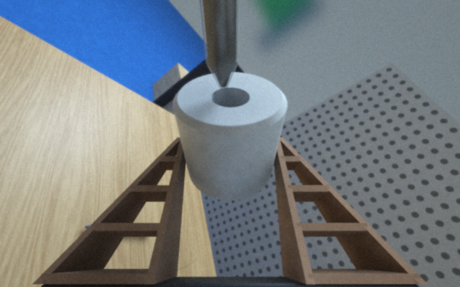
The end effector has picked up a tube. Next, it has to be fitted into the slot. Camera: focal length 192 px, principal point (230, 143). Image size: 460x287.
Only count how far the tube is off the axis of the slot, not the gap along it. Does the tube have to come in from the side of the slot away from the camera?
Yes

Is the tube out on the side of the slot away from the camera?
Yes

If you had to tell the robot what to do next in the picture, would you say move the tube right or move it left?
I'd say move it right.
